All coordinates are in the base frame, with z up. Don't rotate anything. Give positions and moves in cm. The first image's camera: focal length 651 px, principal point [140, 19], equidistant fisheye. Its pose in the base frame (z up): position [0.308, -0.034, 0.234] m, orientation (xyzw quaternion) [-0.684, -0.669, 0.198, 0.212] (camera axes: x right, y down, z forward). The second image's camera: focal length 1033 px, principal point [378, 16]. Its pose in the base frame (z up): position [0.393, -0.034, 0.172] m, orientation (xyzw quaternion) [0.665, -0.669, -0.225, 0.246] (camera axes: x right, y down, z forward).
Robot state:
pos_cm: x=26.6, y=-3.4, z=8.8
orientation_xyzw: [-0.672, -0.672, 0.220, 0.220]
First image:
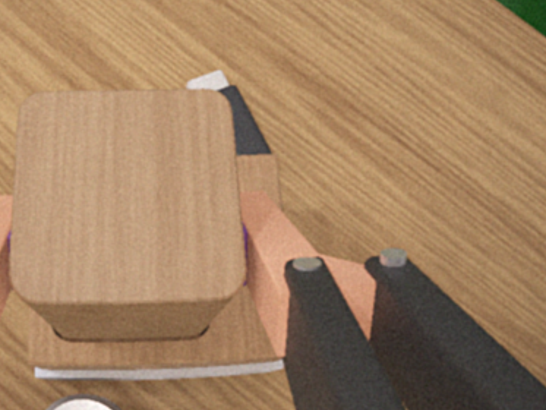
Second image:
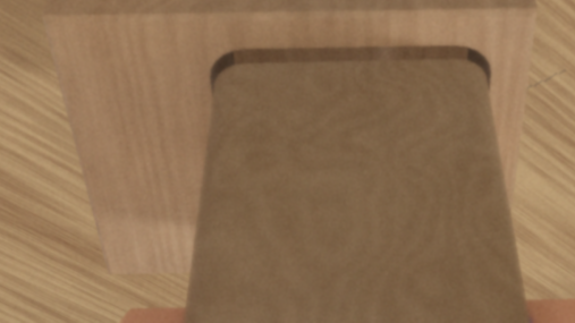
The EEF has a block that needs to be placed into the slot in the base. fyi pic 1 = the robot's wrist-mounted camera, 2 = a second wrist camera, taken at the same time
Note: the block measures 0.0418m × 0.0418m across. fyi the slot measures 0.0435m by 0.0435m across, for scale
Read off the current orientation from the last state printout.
[-0.672, -0.672, 0.220, 0.220]
